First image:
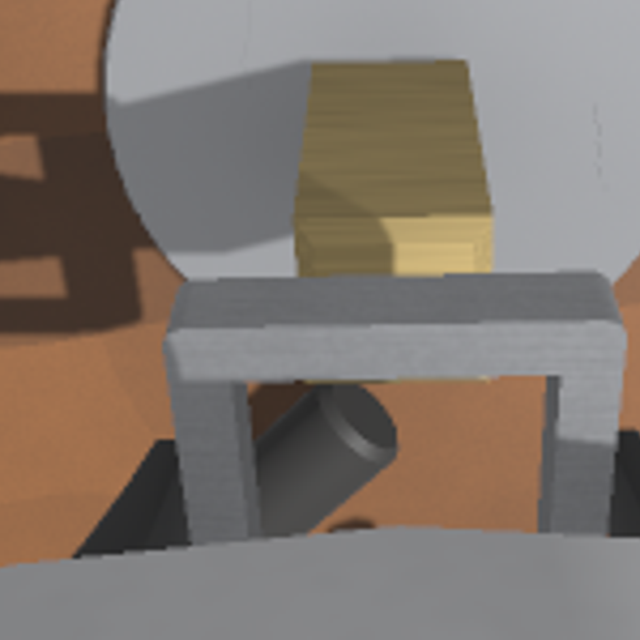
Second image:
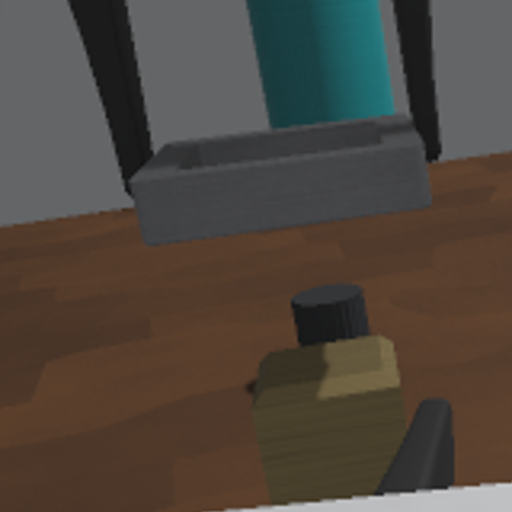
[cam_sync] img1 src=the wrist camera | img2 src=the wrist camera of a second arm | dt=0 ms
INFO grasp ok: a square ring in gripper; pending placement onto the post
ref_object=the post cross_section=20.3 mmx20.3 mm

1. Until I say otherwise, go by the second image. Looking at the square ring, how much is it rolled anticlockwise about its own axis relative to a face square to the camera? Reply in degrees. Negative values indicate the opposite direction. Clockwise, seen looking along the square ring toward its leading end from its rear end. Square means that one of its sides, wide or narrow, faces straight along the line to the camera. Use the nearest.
-3
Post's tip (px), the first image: (395, 313)
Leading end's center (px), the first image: (398, 448)
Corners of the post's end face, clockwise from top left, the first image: (312, 245), (474, 242), (471, 376), (321, 379)
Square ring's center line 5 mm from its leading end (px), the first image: (398, 483)
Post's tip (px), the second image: (324, 360)
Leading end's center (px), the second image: (294, 201)
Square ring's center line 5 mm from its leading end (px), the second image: (288, 165)
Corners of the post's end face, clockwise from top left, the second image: (269, 352), (378, 335), (383, 369), (263, 389)
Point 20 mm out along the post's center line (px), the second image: (299, 226)
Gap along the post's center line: 23.5 mm
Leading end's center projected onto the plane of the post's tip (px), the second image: (324, 360)
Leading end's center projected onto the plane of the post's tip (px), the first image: (395, 311)
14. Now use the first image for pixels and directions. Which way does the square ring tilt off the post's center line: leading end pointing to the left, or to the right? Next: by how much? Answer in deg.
0°
